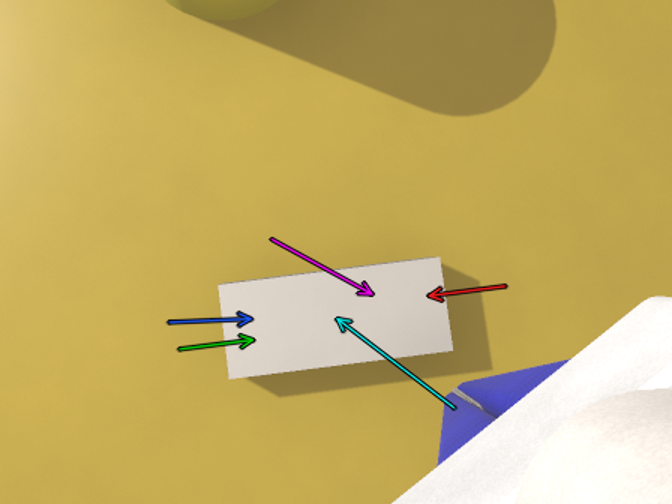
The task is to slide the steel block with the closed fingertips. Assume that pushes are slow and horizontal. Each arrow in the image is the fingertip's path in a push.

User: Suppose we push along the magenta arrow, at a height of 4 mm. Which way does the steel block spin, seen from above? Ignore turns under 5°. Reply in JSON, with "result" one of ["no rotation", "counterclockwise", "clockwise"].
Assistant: {"result": "clockwise"}
